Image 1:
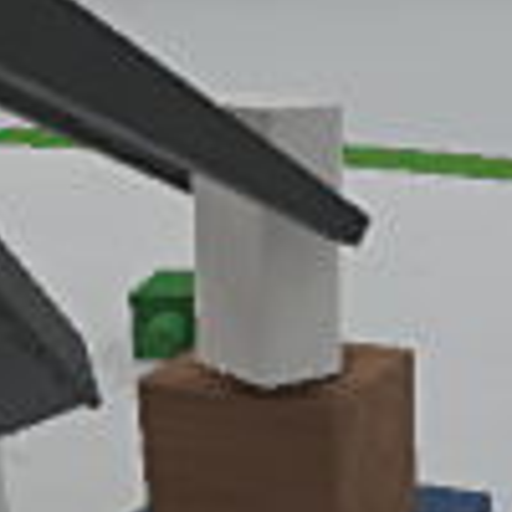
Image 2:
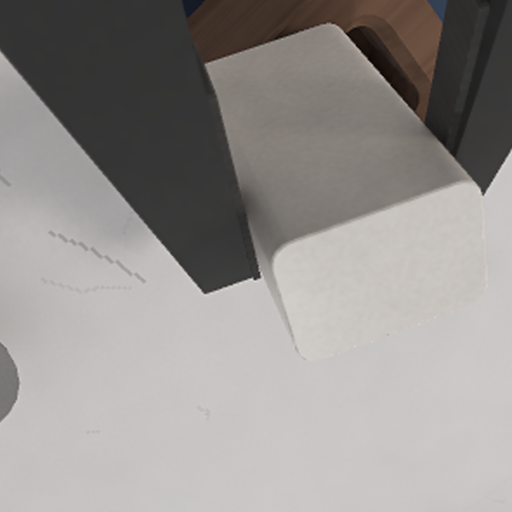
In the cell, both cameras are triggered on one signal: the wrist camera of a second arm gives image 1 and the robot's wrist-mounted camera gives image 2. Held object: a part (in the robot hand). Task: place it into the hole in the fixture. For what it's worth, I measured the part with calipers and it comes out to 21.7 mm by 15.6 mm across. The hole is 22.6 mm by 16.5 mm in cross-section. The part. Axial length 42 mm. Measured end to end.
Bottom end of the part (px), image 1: (268, 364)
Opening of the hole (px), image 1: (276, 363)
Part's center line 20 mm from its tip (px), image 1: (266, 241)
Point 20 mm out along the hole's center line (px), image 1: (270, 248)
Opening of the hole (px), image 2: (342, 121)
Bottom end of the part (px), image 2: (276, 101)
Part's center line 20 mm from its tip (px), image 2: (320, 171)
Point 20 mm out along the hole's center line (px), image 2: (388, 182)
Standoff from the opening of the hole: 3.7 mm
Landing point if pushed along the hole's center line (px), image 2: (269, 91)
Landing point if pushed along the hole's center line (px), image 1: (269, 386)

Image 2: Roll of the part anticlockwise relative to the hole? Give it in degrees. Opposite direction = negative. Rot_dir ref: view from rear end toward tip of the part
-26

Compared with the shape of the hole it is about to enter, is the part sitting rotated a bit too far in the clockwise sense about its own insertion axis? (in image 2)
Yes

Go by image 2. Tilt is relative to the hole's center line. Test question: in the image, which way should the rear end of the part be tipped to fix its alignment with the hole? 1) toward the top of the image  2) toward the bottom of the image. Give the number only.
1

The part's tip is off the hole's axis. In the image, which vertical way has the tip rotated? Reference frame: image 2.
Up

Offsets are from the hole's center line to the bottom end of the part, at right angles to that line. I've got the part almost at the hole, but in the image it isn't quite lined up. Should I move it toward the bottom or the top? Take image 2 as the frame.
bottom

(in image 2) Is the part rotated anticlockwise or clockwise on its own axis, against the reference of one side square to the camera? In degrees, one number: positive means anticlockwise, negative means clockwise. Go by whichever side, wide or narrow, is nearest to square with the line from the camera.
-17

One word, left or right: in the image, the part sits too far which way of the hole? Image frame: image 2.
left

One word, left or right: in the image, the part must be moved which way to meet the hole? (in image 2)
right
